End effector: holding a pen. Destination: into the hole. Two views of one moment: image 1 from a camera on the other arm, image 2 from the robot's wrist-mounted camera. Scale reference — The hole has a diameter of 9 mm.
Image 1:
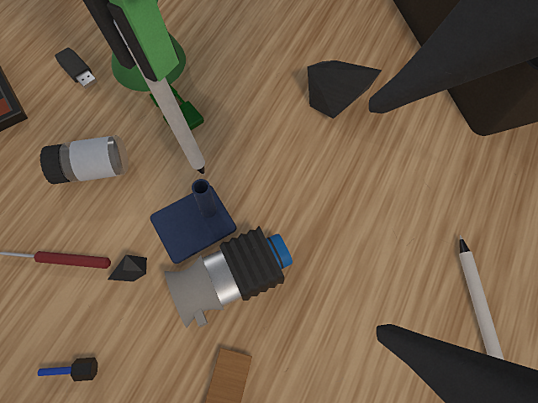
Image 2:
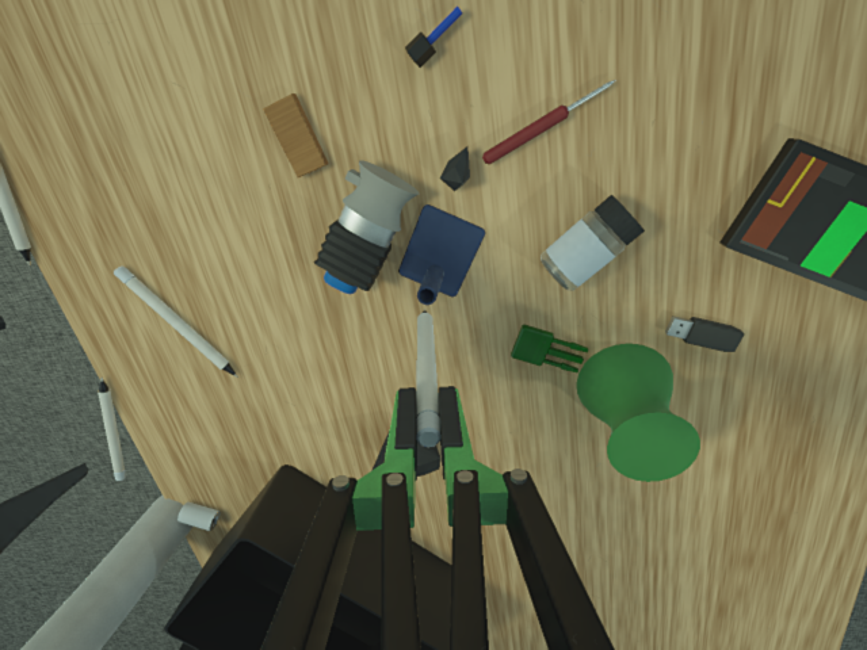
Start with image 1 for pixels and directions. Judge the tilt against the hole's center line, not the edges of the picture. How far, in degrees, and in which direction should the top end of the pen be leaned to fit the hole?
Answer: 6° to the right
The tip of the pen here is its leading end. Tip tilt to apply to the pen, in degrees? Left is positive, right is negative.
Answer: +6°
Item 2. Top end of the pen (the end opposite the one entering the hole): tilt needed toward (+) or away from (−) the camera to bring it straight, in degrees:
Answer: 7°
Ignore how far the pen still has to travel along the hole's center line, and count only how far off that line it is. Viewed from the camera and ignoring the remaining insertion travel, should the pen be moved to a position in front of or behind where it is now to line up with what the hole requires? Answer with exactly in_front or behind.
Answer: in_front
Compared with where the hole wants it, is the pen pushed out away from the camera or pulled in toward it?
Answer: Pushed out
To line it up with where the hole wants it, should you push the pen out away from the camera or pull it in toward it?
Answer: Pull in
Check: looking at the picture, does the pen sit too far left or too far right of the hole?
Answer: Too far right
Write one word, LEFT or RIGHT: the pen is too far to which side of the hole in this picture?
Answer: RIGHT
